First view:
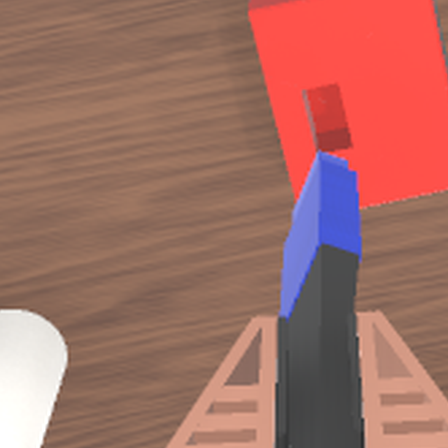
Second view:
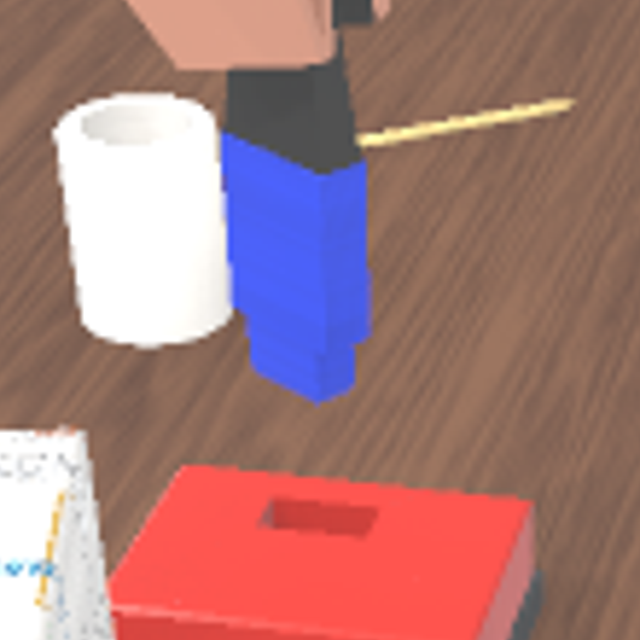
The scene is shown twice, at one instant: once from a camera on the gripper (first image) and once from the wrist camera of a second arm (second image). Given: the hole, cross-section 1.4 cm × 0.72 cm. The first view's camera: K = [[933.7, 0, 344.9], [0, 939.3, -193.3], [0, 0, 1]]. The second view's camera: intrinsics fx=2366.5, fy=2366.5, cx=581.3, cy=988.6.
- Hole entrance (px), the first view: (327, 119)
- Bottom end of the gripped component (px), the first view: (320, 182)
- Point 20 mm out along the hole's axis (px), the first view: (329, 183)
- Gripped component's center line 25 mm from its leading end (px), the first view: (319, 282)
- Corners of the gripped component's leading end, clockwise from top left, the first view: (318, 150), (345, 159), (322, 213), (296, 204)
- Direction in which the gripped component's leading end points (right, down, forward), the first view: [-0.02, -0.20, 0.98]
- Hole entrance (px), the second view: (318, 517)
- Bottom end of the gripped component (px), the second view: (302, 381)
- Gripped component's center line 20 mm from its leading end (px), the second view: (295, 217)
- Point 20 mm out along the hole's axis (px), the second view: (307, 366)
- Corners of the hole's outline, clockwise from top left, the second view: (272, 496), (381, 508), (366, 538), (255, 526)
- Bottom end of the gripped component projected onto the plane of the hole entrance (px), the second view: (312, 508)
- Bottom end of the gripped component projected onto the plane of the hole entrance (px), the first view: (319, 127)
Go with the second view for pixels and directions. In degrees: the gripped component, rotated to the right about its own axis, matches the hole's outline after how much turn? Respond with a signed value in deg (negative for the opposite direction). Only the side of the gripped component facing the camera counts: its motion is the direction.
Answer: 33
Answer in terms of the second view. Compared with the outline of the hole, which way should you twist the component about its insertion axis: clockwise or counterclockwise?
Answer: Twist it counterclockwise.
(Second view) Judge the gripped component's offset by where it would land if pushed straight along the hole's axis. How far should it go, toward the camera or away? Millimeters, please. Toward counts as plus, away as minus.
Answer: +2 mm
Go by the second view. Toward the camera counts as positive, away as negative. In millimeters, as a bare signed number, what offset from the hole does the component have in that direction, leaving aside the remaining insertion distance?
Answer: -2
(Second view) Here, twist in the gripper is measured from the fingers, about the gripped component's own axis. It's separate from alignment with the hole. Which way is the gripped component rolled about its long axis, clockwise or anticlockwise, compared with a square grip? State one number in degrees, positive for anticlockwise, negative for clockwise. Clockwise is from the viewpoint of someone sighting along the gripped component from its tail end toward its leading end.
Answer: -22
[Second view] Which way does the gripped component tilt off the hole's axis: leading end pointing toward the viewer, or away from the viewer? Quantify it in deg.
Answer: 0°
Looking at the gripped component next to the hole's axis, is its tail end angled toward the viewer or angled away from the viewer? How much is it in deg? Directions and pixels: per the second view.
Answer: 0°
